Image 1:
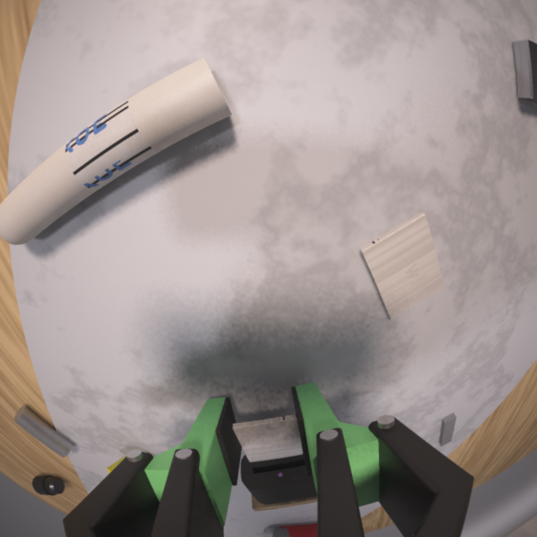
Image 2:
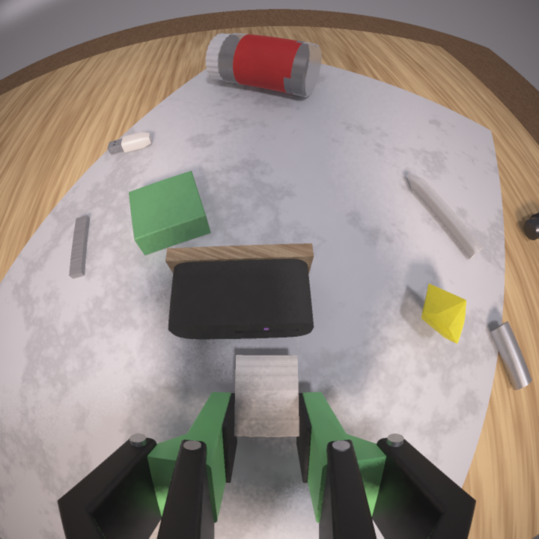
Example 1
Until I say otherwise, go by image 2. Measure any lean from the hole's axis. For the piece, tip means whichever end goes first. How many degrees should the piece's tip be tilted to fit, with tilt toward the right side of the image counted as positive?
-2°
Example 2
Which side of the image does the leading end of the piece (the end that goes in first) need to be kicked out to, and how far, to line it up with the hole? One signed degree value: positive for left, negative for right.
2°
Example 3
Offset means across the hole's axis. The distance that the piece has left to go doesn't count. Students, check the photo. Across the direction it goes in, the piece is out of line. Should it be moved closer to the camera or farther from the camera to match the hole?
Closer
